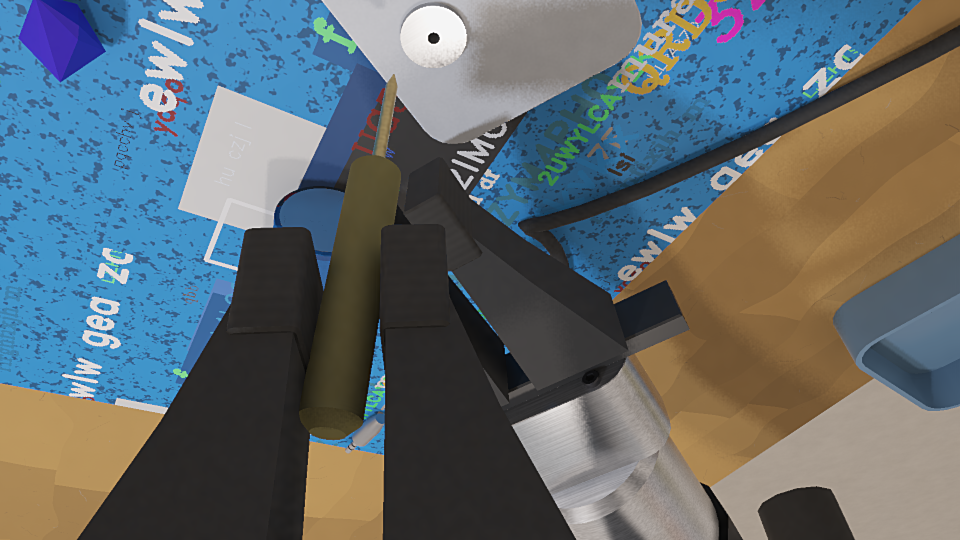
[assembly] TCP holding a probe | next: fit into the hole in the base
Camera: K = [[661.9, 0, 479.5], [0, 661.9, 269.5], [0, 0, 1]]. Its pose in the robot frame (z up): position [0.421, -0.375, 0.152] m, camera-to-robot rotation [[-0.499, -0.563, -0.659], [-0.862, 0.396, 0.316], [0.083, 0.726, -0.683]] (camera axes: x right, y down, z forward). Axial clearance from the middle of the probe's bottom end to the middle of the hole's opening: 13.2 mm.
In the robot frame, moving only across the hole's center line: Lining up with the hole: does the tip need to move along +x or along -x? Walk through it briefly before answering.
Move right ≈ 8.3 mm, along [-0.54, -0.84, 0.00]
Move to the far side ≈ -0.8 mm, along [-0.84, 0.54, 0.00]
x: 8.3 × -0.54 + -0.8 × -0.84 = -3.8 mm
Answer: -x
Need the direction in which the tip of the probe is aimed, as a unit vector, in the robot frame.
[0.07, -0.19, -0.98]
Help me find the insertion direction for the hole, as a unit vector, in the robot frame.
[0.00, 0.00, -1.00]
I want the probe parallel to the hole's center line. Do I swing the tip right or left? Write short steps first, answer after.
Tip at [393, 74]
50 mm back along its center line: [354, 287]
If it were straight, that would be at [392, 254]
The difference has a component of 41.5 px left
At about 6.72 px/mm, that's 41.5 / 6.72 = 6.2 mm
Its back end leans asin(6.2 / 50) = 7° that way, so its tip points right
Answer: Left
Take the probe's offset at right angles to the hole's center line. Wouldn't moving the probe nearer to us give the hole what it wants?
Yes
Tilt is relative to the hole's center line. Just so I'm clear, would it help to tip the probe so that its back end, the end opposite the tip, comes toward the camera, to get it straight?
Yes
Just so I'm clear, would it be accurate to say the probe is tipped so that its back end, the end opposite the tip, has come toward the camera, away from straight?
No
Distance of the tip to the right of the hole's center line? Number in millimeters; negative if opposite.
-8.3
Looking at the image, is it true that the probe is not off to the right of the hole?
Yes
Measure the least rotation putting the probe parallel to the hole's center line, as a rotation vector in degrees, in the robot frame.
[11, 4, 0]
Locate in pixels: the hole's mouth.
[433, 38]
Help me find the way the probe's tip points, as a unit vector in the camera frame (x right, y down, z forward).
[0.05, -0.83, 0.56]
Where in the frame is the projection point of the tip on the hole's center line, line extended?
[436, 70]
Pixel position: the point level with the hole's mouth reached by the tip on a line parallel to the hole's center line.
[394, 41]
